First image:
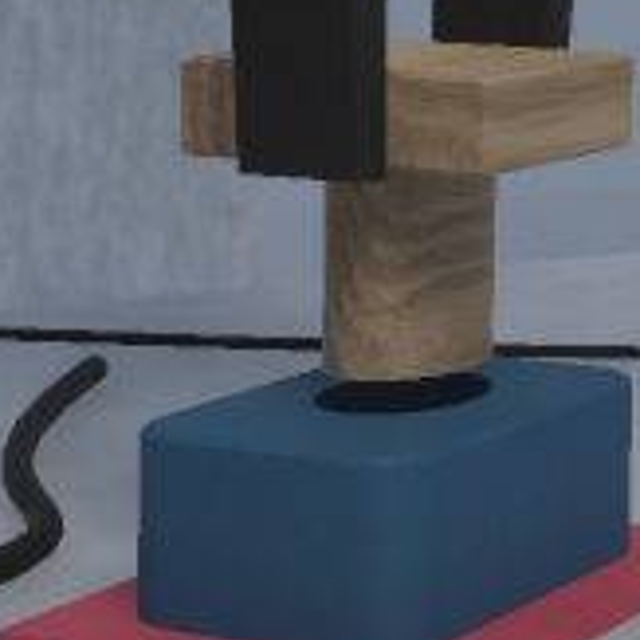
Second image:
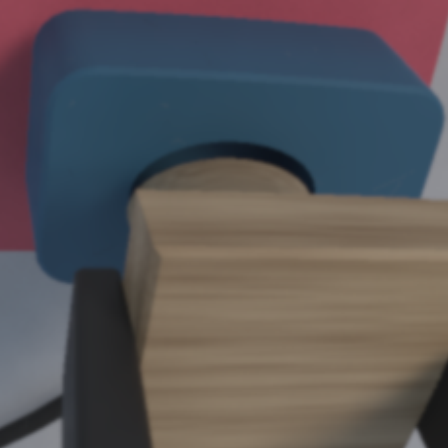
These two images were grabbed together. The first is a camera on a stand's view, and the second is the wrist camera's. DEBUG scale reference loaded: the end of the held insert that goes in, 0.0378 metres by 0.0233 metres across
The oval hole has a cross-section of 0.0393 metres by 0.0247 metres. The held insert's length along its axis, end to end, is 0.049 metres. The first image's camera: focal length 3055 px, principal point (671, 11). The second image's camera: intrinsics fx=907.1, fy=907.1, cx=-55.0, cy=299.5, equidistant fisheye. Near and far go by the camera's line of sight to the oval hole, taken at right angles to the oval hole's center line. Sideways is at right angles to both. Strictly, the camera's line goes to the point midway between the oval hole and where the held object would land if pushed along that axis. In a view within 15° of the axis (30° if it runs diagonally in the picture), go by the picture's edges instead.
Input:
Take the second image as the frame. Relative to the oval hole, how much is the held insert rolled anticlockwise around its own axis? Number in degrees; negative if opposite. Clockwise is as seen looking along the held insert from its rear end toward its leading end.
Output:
0
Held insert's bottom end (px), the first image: (408, 360)
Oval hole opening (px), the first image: (404, 392)
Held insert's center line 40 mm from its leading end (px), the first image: (412, 113)
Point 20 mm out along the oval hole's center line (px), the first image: (406, 268)
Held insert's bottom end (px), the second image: (221, 210)
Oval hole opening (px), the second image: (224, 195)
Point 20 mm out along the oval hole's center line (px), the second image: (251, 255)
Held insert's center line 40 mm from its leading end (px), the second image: (279, 350)
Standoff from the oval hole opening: 4.8 mm
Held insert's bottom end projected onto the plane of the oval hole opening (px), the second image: (215, 196)
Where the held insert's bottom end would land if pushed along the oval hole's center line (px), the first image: (408, 390)
